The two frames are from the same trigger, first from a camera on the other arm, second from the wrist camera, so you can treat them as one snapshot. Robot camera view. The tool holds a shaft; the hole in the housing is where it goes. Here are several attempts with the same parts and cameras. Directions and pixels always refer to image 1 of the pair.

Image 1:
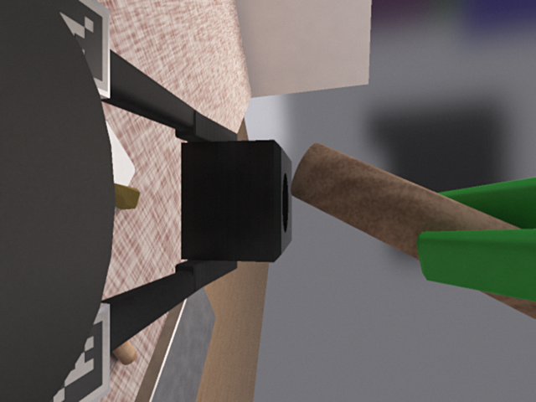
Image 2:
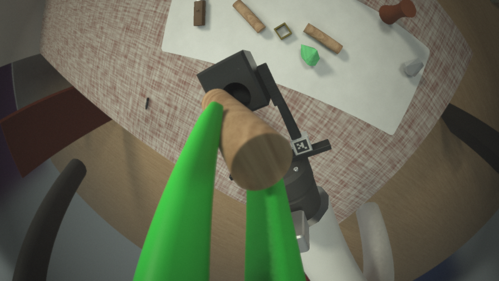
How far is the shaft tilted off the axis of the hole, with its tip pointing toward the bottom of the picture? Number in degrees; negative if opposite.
-25

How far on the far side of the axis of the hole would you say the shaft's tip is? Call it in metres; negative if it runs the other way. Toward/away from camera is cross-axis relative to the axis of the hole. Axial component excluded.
+0.0027

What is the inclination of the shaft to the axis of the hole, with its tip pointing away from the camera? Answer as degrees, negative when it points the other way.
+16

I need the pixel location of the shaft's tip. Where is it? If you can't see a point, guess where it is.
(306, 170)

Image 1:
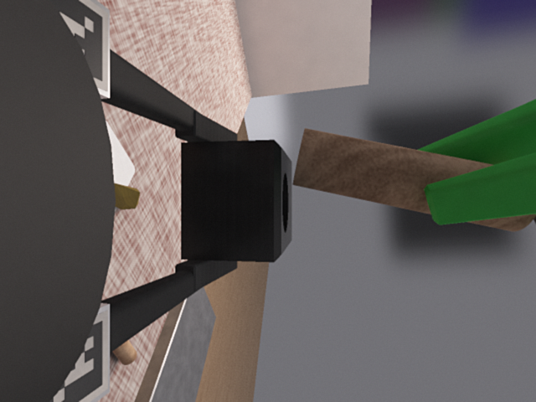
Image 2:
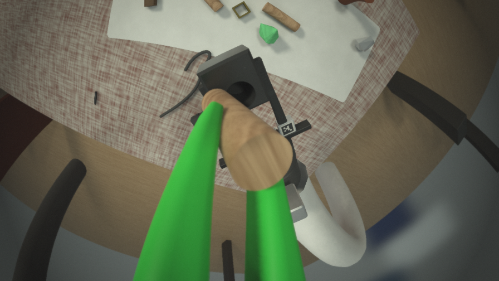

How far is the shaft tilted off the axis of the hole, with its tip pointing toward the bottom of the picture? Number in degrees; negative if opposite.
-12

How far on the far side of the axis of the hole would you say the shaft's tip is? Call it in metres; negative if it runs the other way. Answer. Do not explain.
+0.0052

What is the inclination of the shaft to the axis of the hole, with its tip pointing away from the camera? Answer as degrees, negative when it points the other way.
-3

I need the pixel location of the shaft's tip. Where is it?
(298, 156)
